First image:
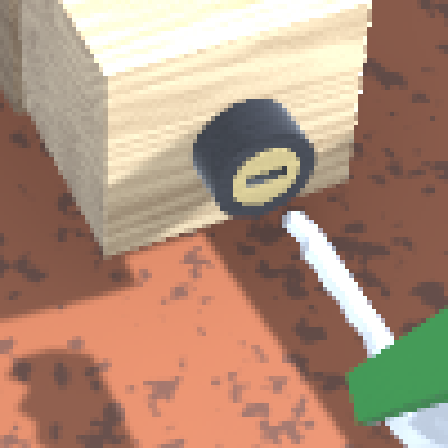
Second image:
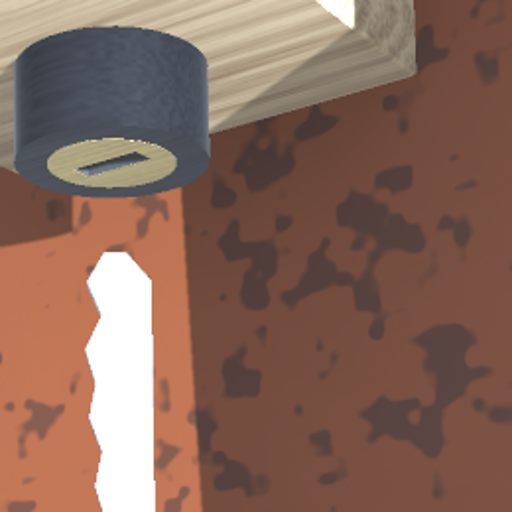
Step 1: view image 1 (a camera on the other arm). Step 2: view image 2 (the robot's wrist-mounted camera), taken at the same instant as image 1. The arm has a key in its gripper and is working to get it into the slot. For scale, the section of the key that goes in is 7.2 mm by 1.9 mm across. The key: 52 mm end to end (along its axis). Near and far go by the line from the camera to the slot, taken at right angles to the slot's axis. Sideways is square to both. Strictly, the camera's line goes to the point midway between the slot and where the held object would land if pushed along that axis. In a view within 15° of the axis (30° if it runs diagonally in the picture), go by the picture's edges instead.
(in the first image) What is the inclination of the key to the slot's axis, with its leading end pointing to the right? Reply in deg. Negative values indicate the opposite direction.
0.0
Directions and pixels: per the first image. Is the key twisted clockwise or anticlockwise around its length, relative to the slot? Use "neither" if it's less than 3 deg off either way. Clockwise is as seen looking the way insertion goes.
Clockwise
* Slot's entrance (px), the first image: (266, 176)
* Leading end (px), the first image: (291, 214)
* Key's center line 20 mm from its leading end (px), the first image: (347, 298)
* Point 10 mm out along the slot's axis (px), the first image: (292, 215)
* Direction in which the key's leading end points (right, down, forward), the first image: [-0.39, -0.59, 0.71]
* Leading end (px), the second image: (115, 255)
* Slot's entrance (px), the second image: (111, 164)
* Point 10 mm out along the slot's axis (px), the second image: (112, 259)
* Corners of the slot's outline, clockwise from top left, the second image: (73, 169), (135, 151), (151, 158), (88, 176)
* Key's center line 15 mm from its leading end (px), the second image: (116, 400)
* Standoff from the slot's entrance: 10 mm
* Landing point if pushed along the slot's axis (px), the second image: (114, 164)
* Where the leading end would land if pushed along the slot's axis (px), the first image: (266, 177)
